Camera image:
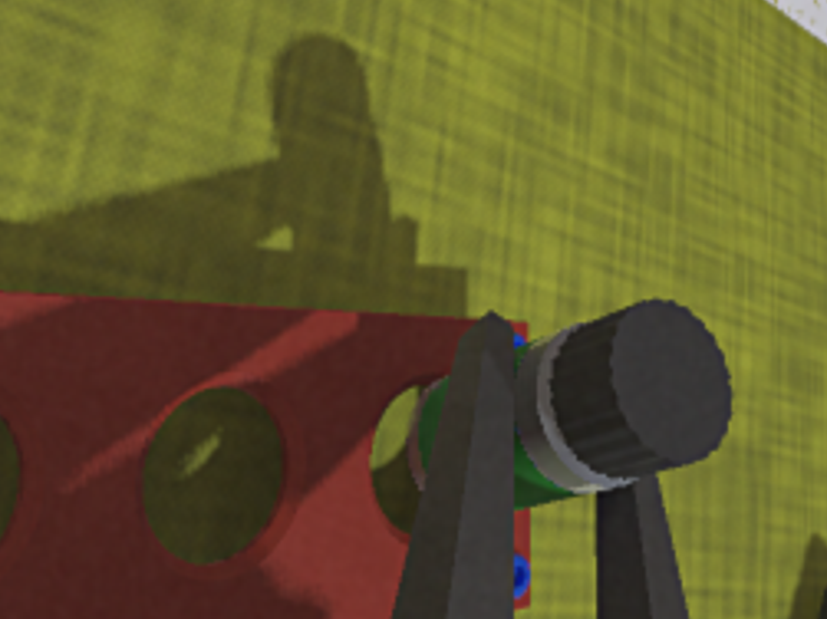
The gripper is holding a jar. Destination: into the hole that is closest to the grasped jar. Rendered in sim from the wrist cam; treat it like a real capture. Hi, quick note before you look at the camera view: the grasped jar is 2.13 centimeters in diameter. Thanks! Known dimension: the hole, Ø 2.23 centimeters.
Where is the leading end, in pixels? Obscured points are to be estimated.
(459, 448)
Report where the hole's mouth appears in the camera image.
(432, 459)
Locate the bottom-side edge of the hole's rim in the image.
(427, 536)
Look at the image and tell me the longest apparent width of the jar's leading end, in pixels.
118 px
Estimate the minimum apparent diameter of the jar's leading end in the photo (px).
94 px
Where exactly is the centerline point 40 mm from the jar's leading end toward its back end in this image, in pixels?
(629, 392)
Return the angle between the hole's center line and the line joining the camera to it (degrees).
44 degrees
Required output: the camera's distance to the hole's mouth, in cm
18.7 cm
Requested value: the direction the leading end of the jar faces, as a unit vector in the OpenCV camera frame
[-0.59, 0.40, 0.70]
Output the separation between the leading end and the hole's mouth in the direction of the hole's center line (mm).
5.9 mm
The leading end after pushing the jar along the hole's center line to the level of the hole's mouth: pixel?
(433, 447)
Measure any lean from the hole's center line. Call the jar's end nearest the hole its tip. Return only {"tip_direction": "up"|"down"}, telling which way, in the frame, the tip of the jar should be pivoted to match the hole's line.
{"tip_direction": "up"}
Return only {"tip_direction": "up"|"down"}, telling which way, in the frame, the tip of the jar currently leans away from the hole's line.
{"tip_direction": "down"}
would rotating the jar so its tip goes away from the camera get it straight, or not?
no
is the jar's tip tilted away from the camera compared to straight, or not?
yes
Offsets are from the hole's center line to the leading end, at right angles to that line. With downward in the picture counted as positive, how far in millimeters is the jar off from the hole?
-1.8 mm
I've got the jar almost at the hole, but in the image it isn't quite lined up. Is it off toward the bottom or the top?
top
